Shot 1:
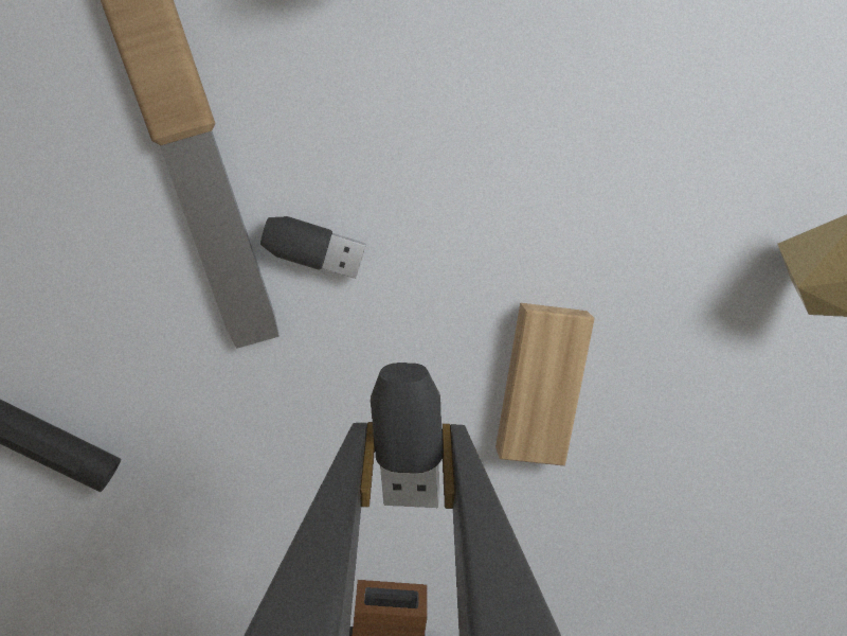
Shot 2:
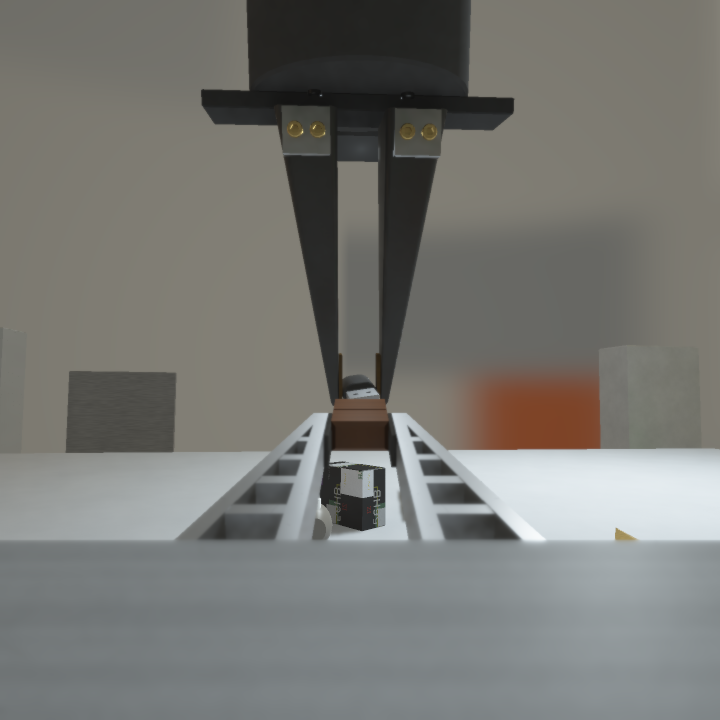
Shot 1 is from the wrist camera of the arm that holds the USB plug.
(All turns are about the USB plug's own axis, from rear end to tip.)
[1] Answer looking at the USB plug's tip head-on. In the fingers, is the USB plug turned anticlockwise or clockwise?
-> Anticlockwise

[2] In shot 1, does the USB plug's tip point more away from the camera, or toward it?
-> Away

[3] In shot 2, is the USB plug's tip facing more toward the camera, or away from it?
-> Toward

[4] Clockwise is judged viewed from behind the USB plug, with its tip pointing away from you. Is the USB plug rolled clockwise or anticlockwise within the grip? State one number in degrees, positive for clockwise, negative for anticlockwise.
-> 7

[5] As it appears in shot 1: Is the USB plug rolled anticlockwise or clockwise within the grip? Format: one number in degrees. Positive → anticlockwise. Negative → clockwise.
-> -7

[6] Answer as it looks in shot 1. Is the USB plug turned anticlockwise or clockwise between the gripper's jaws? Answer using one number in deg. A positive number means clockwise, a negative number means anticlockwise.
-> 7
